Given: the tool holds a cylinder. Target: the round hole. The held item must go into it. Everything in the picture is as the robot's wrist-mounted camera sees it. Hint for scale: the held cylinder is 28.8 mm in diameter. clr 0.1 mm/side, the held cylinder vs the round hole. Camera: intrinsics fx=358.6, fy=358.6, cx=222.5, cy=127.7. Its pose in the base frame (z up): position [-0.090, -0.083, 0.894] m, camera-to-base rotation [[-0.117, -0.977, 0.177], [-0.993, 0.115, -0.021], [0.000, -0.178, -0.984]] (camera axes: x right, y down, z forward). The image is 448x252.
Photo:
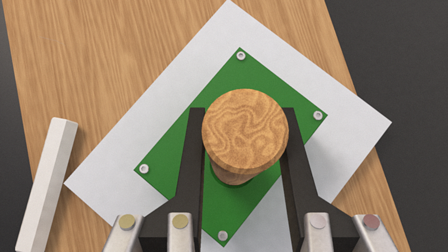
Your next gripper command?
It's lined up and straight, so slide it straight in.
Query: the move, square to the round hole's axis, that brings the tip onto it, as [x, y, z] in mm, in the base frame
[0.0, 0.0, 0.0]
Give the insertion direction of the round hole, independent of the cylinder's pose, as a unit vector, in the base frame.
[0.00, 0.00, -1.00]
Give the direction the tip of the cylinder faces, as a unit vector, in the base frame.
[-0.01, 0.00, -1.00]
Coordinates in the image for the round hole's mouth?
[233, 164]
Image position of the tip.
[233, 163]
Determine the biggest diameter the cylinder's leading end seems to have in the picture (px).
38 px
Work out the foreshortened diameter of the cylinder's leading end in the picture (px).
37 px
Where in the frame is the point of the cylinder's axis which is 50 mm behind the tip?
[236, 155]
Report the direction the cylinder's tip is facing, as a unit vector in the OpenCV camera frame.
[0.00, 0.18, 0.98]
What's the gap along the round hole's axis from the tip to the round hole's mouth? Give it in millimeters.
Unclear from nearly end-on: roughly 0 to 25 mm. A look from the side would help.
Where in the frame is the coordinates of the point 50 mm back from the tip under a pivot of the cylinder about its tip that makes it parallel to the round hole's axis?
[236, 155]
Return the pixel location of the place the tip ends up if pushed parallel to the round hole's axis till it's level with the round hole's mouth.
[233, 164]
